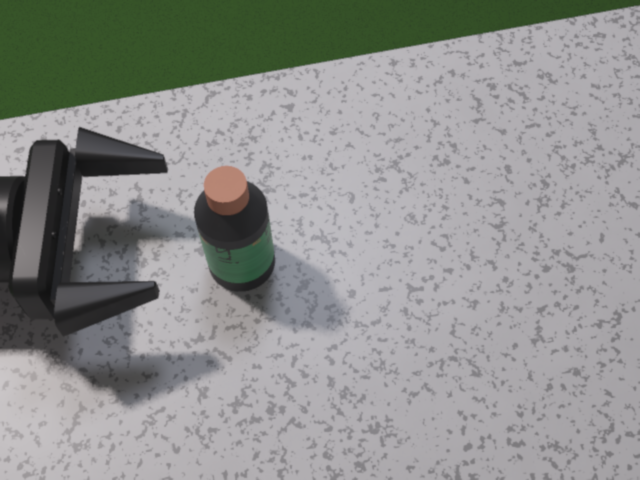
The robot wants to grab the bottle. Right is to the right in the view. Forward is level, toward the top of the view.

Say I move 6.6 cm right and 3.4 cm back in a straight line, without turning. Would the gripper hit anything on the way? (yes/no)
yes
